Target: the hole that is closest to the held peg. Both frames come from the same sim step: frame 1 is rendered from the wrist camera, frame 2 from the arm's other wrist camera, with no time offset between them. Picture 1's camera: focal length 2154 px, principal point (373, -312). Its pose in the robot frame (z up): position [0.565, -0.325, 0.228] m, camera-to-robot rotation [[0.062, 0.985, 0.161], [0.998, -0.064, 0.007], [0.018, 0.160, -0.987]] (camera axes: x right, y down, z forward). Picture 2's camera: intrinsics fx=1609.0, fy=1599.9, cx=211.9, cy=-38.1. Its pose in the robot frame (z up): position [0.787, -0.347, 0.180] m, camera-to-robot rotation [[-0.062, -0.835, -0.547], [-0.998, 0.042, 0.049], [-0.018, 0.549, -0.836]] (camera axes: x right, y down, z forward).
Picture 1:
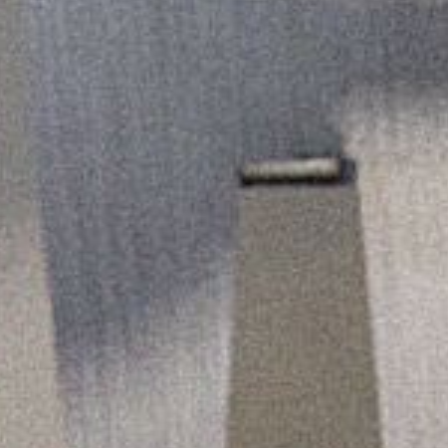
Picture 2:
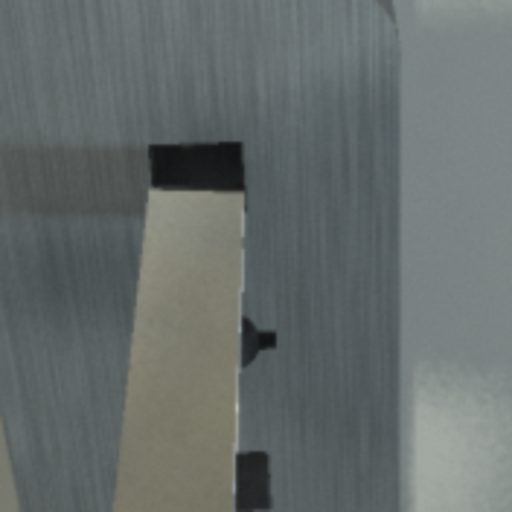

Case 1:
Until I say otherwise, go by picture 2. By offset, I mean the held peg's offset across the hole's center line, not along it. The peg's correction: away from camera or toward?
Toward the camera.
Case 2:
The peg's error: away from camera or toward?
Away from the camera.
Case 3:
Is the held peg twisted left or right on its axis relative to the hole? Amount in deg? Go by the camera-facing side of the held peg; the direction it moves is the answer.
Right, 4°
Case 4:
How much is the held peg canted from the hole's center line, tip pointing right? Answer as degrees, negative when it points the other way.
1
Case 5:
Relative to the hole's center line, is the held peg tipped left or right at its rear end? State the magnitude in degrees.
Left, 1°
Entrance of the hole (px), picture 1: (301, 218)
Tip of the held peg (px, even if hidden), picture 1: (299, 242)
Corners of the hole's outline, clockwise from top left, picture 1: (237, 165), (357, 157), (364, 270), (246, 278)
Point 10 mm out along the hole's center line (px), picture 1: (299, 260)
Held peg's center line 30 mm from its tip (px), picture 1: (302, 391)
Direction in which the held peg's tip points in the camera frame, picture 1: [-0.04, -0.16, 0.99]
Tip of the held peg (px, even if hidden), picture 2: (197, 223)
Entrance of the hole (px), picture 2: (198, 179)
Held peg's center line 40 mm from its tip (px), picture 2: (178, 486)
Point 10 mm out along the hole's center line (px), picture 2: (195, 232)
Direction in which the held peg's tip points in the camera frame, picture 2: [0.04, -0.55, 0.83]
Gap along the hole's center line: 8 mm
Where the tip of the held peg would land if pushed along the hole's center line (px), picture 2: (198, 183)
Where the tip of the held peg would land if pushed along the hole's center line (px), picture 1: (300, 210)
